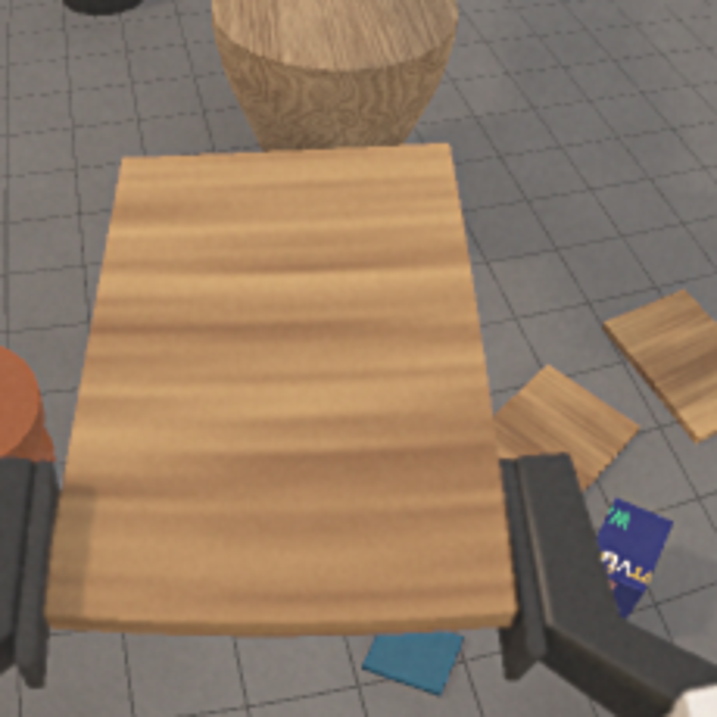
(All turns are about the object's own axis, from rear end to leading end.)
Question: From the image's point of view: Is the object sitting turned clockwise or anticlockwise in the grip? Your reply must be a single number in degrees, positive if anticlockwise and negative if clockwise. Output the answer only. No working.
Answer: 7
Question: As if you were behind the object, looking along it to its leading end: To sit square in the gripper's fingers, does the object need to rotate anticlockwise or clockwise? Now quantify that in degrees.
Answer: 7° clockwise
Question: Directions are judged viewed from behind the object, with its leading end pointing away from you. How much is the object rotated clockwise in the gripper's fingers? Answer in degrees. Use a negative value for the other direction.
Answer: -7
